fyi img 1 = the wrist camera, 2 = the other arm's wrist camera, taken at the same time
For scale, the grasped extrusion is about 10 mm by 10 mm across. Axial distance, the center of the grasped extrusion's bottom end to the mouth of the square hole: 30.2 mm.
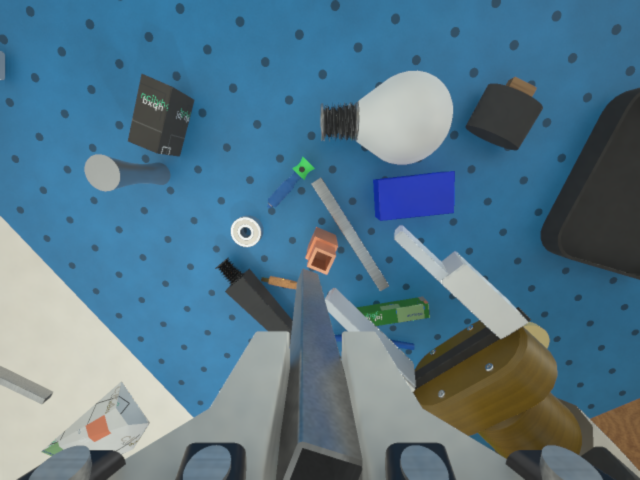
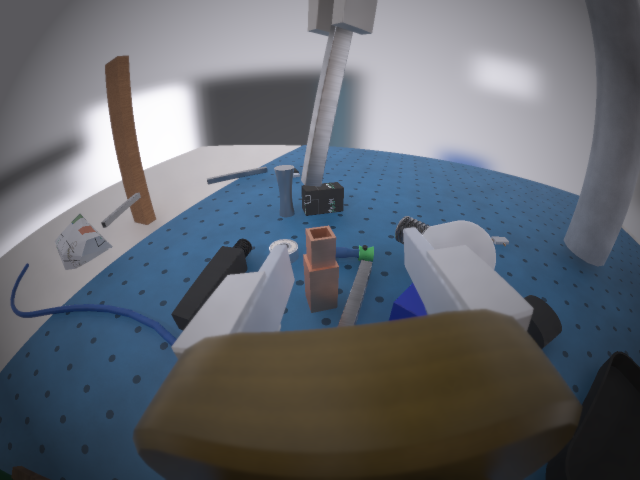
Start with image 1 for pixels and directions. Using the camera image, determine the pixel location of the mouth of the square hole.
(321, 261)
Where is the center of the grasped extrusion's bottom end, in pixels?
(307, 279)
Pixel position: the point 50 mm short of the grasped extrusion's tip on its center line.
(309, 308)
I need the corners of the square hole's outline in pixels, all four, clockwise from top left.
(317, 250), (332, 257), (325, 271), (310, 265)
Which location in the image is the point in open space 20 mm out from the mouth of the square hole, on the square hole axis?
(321, 271)
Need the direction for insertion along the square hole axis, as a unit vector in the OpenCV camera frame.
[0.03, -0.25, 0.97]
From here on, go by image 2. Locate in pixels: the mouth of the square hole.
(320, 232)
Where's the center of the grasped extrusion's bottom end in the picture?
(310, 183)
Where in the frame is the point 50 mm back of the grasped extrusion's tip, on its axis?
(327, 97)
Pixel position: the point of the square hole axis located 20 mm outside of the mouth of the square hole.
(320, 203)
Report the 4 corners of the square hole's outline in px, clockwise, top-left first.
(309, 229), (326, 227), (332, 236), (313, 238)
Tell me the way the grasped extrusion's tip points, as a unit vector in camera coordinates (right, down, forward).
[-0.19, 0.85, 0.49]
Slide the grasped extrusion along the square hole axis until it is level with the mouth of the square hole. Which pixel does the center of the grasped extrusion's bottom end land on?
(311, 228)
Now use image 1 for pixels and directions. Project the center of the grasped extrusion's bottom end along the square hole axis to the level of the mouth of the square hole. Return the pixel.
(310, 262)
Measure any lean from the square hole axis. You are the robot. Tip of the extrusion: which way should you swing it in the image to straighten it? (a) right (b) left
a
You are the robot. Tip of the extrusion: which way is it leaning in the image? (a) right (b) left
b
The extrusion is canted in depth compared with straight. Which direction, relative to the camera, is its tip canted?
Away from the camera
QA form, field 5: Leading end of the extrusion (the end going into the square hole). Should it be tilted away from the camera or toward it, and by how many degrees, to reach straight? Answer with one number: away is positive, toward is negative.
-10°
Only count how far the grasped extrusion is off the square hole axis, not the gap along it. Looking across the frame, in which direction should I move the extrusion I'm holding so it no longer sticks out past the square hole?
To the right.
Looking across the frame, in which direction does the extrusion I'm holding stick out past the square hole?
To the left.
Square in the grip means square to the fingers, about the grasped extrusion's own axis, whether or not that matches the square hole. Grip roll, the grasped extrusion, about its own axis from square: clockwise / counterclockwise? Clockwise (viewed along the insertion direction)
Clockwise
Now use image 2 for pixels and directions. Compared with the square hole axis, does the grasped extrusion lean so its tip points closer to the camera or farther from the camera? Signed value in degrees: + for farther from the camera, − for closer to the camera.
-2
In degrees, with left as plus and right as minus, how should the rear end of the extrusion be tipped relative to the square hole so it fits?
+11°
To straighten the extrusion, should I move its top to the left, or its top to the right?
Top to the left
